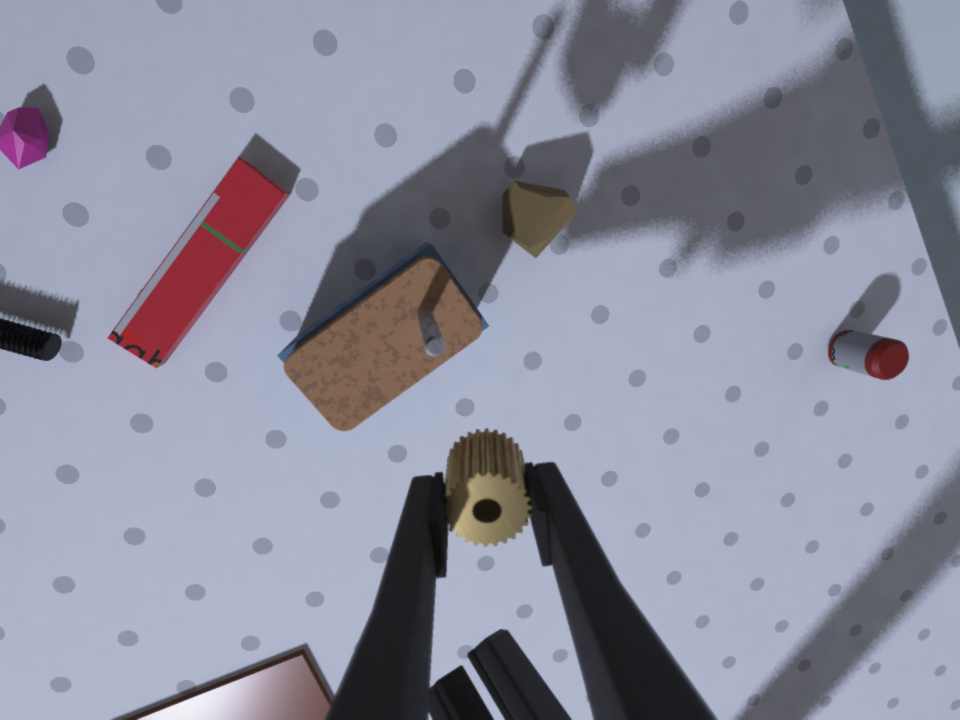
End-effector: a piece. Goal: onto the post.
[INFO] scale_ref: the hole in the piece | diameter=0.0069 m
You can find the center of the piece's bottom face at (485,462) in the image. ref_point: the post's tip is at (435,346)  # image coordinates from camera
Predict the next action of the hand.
Tilt the piece's tail end 10 deg right and 3 deg to the near side, pivoting on its leading end. Shift the piece 2 mm left and 34 mm to the near side. Then push it straight on.
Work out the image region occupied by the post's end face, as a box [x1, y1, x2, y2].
[427, 339, 442, 354]
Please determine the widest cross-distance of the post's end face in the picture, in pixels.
15
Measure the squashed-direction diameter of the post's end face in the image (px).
15
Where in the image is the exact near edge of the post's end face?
(432,339)
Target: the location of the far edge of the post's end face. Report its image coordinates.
(437,353)
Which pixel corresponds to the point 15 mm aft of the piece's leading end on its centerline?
(486,496)
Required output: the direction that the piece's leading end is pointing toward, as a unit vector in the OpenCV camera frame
[-0.01, -0.35, 0.94]
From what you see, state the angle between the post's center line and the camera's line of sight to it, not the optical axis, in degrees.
13
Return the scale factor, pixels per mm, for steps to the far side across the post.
3.8
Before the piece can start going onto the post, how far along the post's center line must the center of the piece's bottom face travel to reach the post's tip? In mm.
Unclear from nearly end-on: about 0 to 13 mm. A look from the side would help.
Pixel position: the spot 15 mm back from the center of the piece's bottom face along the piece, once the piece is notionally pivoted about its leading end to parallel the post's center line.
(496,489)
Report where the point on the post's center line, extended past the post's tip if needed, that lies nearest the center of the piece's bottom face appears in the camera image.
(436,350)
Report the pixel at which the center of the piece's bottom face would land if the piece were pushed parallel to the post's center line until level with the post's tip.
(483,455)
